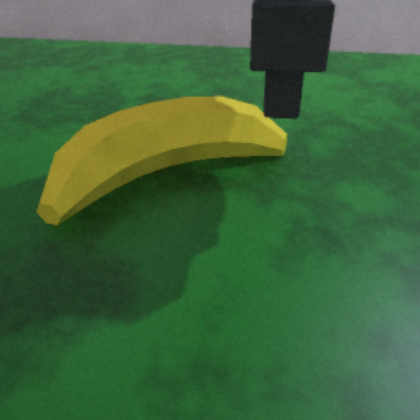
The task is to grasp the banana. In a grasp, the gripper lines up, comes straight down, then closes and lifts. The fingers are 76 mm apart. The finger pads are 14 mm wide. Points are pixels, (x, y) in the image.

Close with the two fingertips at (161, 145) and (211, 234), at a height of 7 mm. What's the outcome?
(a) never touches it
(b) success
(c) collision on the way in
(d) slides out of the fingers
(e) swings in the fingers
c
